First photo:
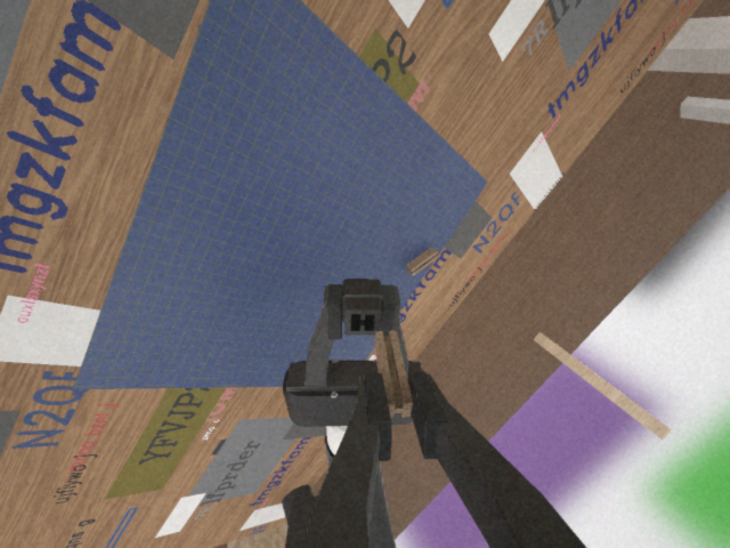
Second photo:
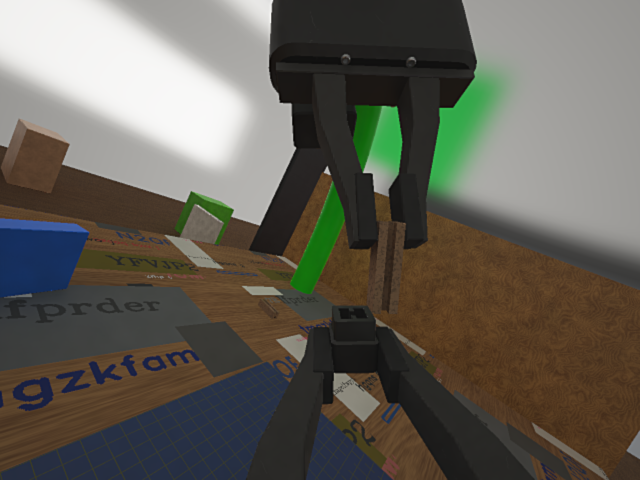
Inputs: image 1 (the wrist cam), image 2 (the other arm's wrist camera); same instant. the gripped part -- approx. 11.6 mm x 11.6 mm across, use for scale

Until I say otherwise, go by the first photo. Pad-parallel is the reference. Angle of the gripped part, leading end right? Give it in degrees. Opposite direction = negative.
-2.4
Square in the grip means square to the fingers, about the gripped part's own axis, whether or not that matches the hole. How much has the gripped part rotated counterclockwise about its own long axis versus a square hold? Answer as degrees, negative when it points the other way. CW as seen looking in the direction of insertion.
0.0
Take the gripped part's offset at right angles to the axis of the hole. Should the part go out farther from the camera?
No
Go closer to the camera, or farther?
Closer.
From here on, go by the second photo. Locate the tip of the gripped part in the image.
(381, 308)
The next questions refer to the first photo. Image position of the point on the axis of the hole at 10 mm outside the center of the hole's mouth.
(363, 337)
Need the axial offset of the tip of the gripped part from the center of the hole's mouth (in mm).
4.9 mm
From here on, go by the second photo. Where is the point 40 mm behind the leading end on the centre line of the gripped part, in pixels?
(388, 225)
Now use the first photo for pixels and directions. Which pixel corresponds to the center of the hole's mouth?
(362, 323)
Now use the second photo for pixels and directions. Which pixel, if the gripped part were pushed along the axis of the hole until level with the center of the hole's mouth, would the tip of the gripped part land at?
(380, 318)
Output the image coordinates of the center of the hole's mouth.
(352, 312)
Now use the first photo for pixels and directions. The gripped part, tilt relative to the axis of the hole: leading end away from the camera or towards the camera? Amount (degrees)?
towards, 0.3 degrees
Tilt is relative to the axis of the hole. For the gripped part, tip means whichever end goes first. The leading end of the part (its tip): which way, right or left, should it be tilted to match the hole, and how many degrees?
Right, 2.4°
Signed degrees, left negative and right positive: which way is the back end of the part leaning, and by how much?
+2.4°
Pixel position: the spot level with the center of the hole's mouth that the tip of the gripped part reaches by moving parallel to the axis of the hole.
(384, 331)
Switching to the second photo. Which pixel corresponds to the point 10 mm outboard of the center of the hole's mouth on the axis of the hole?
(353, 293)
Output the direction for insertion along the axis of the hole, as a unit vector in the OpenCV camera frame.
[-0.01, 0.99, 0.14]
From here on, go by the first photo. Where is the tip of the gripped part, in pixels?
(385, 338)
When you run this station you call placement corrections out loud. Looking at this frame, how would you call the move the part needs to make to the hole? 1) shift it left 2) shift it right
1
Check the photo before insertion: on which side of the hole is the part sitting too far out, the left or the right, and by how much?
The right, 11.6 mm
